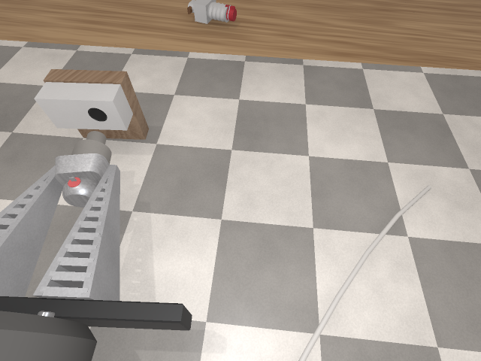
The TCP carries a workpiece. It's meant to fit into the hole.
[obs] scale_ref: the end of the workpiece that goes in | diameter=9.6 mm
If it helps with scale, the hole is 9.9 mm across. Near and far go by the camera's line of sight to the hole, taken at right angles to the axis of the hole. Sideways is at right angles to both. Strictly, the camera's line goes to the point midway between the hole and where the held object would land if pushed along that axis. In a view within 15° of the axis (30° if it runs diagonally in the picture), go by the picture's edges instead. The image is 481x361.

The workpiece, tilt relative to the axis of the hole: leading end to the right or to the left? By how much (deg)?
left, 6.0°

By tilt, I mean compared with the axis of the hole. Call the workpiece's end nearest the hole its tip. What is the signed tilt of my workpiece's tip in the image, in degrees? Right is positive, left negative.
-6.0°

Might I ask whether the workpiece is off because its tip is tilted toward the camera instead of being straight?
No

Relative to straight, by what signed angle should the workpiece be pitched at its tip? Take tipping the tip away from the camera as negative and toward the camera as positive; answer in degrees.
+6.1°

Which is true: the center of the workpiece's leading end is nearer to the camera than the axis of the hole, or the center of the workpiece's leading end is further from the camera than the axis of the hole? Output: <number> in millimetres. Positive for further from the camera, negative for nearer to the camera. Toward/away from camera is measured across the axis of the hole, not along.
+1.5

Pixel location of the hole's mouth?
(97, 114)

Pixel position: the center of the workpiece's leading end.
(97, 136)

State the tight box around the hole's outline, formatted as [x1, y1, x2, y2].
[88, 108, 106, 121]

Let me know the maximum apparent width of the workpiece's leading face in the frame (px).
18 px

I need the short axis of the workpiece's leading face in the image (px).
11 px

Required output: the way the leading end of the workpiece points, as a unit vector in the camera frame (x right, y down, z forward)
[-0.11, -0.82, 0.57]

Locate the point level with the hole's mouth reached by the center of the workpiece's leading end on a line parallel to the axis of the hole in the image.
(104, 119)

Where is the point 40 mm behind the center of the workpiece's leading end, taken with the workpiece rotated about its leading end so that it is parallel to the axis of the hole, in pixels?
(69, 197)
